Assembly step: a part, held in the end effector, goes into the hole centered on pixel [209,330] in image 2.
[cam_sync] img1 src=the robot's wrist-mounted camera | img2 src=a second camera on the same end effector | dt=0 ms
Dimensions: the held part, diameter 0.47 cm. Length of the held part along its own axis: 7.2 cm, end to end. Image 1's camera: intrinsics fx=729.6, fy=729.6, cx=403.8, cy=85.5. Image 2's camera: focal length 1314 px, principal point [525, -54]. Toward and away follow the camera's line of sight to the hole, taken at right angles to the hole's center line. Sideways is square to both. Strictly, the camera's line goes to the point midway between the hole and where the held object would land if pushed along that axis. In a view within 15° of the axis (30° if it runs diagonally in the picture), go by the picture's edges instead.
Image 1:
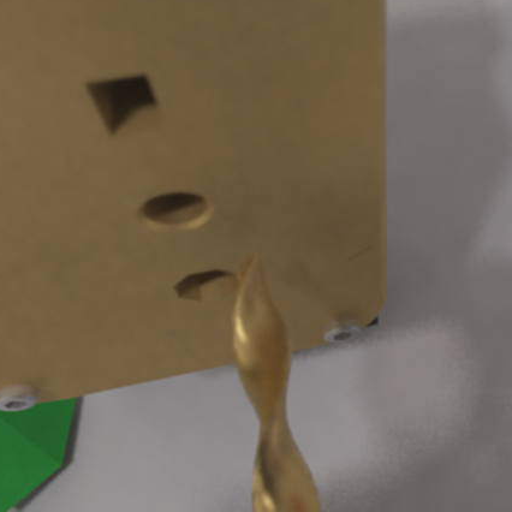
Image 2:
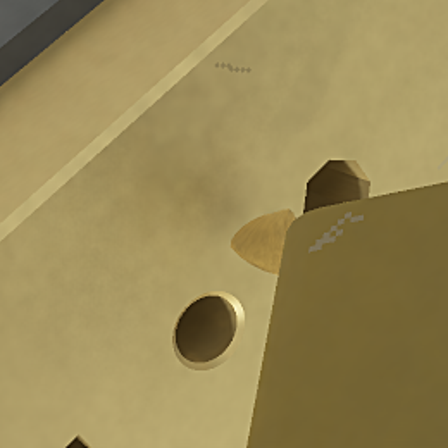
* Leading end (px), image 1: [250, 269]
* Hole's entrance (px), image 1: [175, 212]
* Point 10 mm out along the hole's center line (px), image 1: [178, 332]
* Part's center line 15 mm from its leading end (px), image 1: [278, 454]
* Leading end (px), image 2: [257, 232]
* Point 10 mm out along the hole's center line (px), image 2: [278, 371]
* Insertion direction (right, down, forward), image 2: [-0.65, -0.06, 0.75]
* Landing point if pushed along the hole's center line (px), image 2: [238, 223]
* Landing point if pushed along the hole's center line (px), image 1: [247, 239]
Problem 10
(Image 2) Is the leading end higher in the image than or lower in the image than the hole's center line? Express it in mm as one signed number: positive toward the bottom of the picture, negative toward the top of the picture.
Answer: -8
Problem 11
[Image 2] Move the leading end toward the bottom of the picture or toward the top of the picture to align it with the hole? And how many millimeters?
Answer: Down, 8 mm
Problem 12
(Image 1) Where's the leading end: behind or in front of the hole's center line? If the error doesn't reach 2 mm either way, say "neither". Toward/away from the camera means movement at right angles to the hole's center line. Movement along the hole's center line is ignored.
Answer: Behind
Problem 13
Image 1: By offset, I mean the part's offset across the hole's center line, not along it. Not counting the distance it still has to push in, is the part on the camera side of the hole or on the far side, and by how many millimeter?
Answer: On the far side, 6 mm.
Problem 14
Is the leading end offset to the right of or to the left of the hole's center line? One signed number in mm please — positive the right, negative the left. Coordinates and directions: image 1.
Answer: 6
